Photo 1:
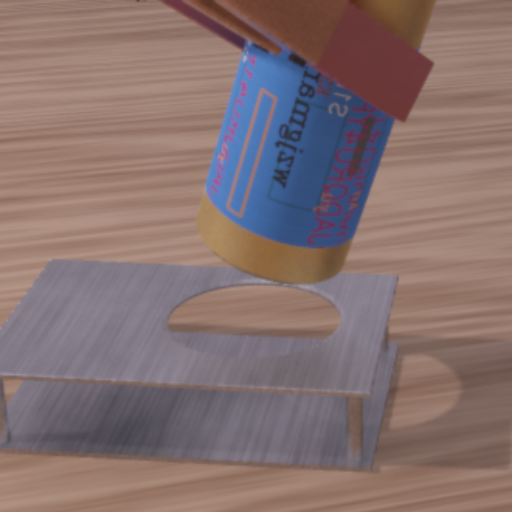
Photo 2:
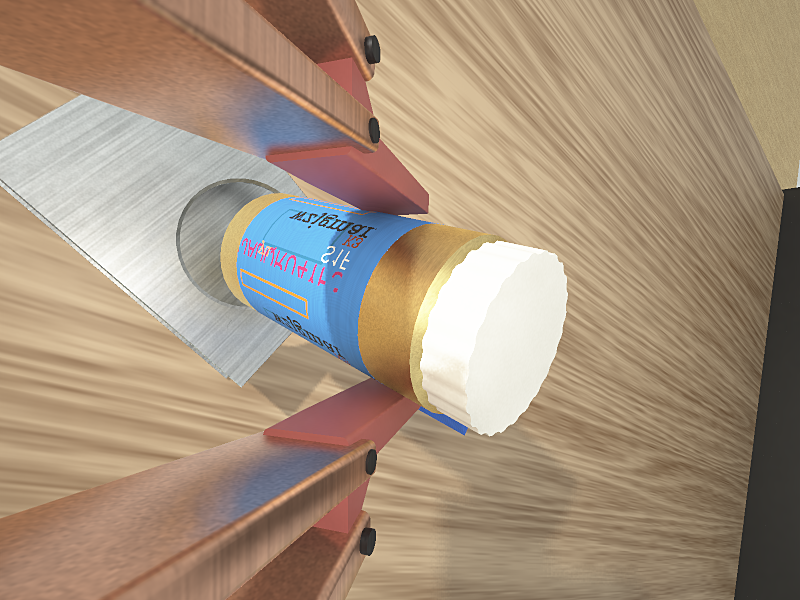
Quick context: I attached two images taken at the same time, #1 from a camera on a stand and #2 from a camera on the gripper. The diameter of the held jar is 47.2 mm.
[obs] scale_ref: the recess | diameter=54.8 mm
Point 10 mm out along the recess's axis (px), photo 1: (252, 287)
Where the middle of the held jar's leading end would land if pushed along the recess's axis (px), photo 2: (256, 257)
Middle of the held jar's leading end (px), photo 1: (269, 245)
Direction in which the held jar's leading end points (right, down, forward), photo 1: [-0.33, 0.77, 0.54]
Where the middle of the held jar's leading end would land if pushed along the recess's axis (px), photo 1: (272, 319)
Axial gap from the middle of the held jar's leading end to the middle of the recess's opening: 25.2 mm
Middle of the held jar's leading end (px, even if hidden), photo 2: (277, 253)

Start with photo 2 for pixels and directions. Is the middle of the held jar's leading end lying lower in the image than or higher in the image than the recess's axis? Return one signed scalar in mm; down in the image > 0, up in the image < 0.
6.2
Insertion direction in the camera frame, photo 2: [-0.60, -0.01, 0.80]
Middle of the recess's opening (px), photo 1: (254, 316)
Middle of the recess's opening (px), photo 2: (249, 244)
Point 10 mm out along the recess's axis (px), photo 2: (256, 242)

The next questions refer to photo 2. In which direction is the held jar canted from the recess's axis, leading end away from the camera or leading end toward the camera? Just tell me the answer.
Toward

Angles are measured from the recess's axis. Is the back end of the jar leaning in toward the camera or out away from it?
away
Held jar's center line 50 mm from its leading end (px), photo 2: (359, 284)
